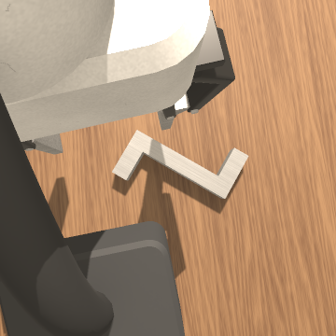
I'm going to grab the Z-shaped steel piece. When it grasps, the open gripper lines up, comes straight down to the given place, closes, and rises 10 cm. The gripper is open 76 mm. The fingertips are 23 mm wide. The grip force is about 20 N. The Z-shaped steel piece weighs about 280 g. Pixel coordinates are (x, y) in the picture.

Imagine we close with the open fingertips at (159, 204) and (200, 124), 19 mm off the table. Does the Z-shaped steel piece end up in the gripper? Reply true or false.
false
